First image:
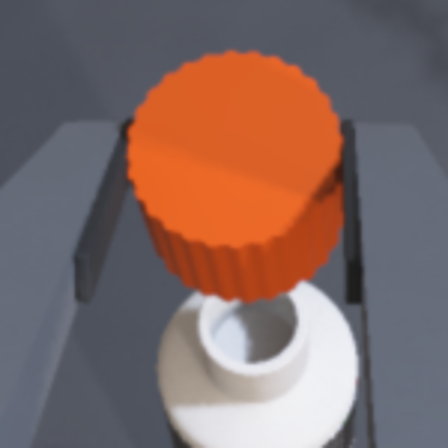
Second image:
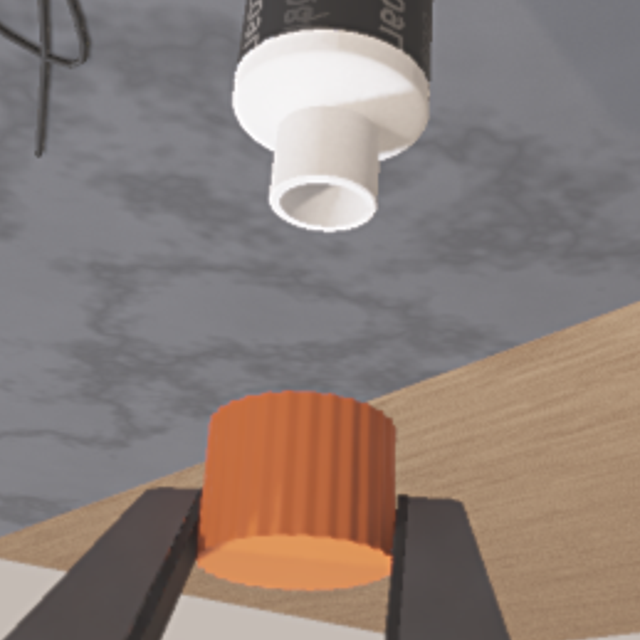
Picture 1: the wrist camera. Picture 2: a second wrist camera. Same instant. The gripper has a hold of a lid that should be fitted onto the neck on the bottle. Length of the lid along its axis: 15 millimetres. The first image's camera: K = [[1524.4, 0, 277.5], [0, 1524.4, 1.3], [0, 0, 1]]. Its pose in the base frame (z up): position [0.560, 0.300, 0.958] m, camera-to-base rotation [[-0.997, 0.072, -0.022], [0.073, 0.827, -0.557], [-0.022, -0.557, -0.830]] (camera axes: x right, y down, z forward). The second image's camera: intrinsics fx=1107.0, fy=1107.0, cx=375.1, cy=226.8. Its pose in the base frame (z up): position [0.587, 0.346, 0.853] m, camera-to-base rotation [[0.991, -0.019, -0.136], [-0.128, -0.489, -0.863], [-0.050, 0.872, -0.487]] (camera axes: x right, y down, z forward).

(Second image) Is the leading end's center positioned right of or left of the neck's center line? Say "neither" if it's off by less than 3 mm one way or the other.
neither
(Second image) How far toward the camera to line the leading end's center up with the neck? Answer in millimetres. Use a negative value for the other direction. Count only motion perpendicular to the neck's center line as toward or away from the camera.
0.9
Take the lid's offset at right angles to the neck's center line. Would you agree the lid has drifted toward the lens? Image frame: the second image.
No
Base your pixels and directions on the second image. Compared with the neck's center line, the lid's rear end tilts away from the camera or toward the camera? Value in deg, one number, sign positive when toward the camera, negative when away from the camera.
3
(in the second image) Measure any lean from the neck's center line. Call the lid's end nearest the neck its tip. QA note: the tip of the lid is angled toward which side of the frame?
Left
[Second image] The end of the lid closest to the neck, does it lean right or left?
It leans left.
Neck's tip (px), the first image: [252, 320]
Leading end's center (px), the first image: [245, 208]
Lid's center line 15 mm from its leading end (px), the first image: [233, 146]
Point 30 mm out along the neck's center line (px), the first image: [242, 210]
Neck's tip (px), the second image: [323, 205]
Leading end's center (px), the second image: [303, 428]
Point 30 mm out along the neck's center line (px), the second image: [303, 436]
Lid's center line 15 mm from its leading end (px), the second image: [296, 562]
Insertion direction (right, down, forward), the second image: [0.05, -0.87, 0.49]
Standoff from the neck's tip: 28.8 mm
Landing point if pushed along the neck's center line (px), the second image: [321, 209]
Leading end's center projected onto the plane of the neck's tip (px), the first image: [255, 313]
